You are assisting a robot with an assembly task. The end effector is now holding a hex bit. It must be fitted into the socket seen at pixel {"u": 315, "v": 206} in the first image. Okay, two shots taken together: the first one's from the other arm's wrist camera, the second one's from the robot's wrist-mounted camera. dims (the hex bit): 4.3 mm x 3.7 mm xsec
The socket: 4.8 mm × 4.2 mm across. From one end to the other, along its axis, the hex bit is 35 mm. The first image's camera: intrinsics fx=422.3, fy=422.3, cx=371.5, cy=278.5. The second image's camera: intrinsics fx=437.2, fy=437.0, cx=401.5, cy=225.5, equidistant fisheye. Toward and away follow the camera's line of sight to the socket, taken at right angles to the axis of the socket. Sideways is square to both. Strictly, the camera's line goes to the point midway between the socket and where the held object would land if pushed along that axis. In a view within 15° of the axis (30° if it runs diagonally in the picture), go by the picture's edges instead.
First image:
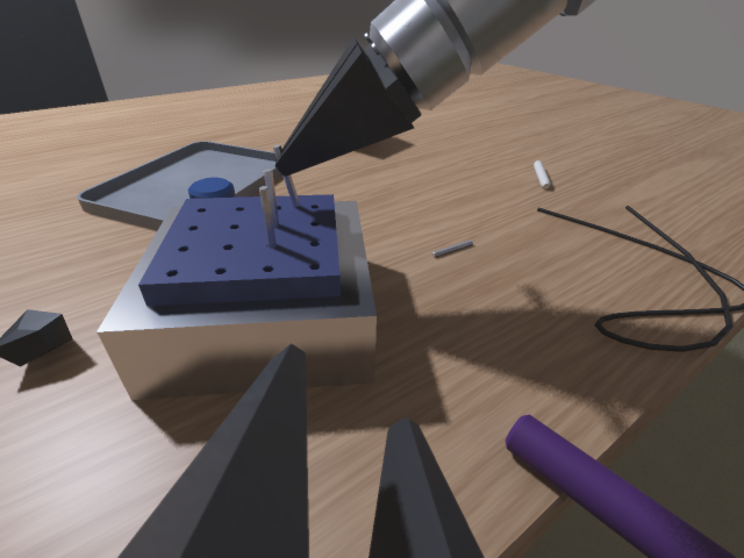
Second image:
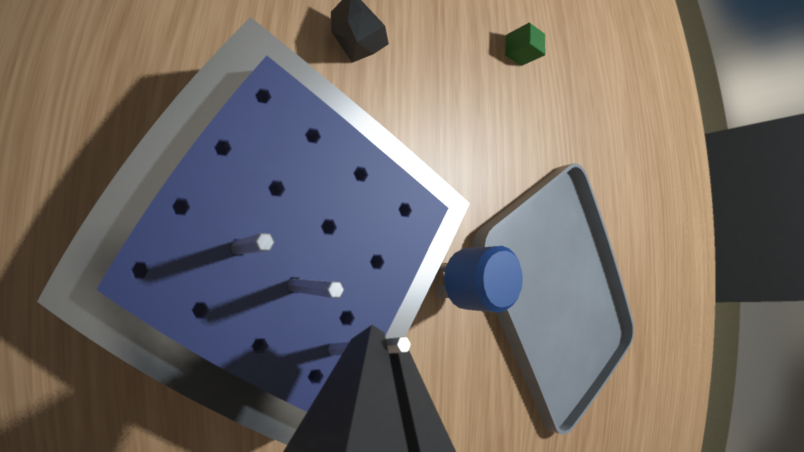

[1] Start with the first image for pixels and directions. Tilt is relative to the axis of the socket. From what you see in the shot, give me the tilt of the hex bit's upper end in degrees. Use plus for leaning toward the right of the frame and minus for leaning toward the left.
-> -12°

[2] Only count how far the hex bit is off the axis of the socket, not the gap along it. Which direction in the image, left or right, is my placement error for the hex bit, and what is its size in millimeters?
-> Left, 10.2 mm

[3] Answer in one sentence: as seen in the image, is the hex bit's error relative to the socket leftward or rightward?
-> Its error is leftward.

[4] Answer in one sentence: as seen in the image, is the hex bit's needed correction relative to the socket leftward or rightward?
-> Its needed correction is rightward.
